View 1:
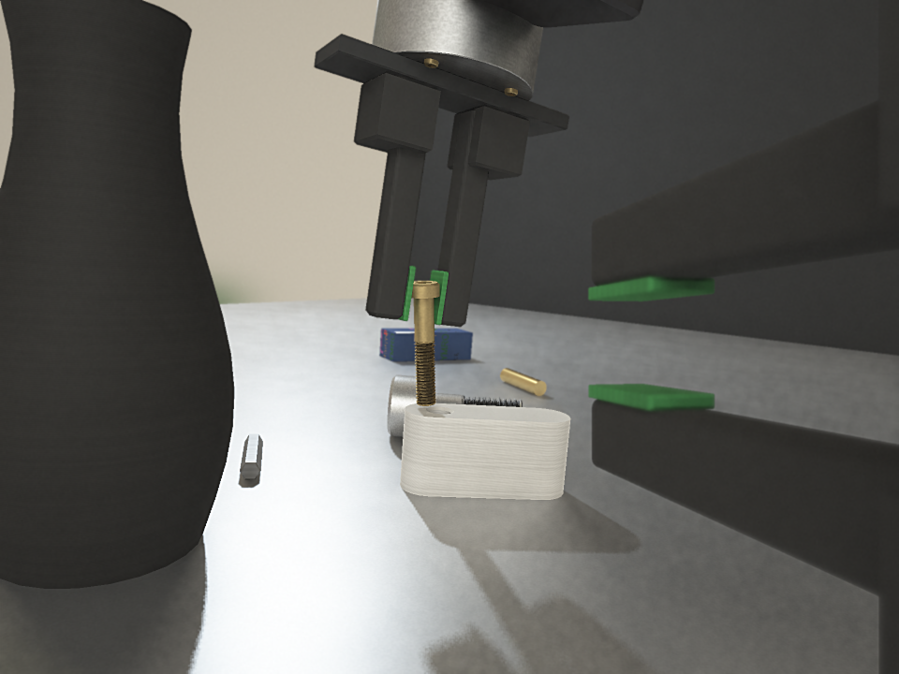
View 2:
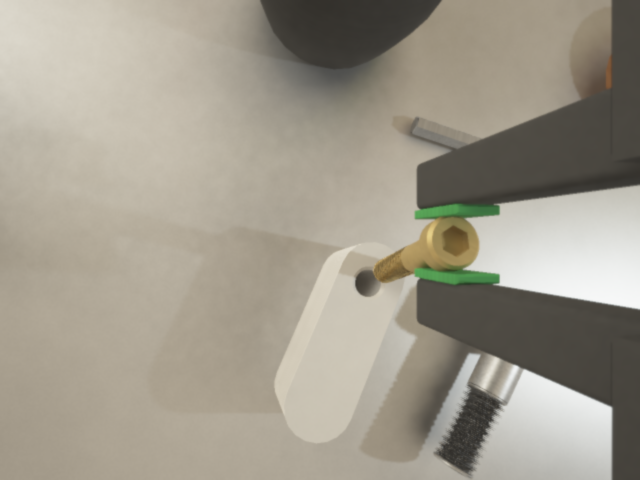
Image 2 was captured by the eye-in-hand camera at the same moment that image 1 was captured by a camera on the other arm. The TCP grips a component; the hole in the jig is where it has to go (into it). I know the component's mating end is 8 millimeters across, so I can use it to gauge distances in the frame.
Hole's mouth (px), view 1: (440, 410)
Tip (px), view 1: (426, 403)
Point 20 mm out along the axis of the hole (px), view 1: (443, 360)
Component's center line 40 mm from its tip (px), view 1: (423, 303)
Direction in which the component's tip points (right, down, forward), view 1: [0.01, 0.98, 0.21]
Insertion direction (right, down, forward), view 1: [-0.07, 0.99, 0.14]
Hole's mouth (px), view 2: (369, 283)
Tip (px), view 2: (384, 271)
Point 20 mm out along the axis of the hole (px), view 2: (390, 283)
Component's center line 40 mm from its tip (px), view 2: (439, 248)
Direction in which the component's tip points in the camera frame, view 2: [-0.18, 0.21, 0.96]
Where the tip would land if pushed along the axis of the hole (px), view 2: (382, 271)
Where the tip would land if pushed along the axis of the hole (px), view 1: (425, 407)
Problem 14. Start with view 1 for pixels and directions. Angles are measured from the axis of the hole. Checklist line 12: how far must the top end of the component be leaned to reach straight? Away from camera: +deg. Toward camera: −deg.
4.0°
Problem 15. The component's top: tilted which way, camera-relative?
Toward the camera.
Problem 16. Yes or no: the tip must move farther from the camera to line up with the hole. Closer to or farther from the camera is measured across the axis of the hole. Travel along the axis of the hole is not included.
No
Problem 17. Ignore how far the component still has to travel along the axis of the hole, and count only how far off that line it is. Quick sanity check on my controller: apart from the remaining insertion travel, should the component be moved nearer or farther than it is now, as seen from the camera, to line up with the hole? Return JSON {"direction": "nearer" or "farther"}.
{"direction": "nearer"}
